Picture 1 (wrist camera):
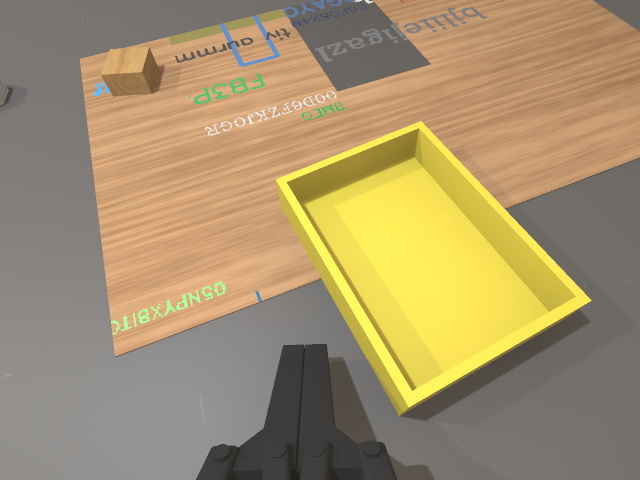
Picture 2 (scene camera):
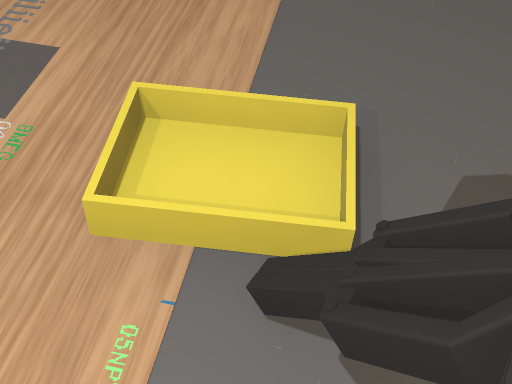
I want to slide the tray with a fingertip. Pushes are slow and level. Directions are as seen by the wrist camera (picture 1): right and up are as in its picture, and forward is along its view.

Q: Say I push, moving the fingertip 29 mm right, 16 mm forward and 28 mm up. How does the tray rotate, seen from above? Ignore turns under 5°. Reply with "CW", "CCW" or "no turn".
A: no turn

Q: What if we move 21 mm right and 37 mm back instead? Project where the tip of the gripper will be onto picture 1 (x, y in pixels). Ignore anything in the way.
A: (370, 399)

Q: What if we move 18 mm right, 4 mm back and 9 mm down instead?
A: (352, 385)
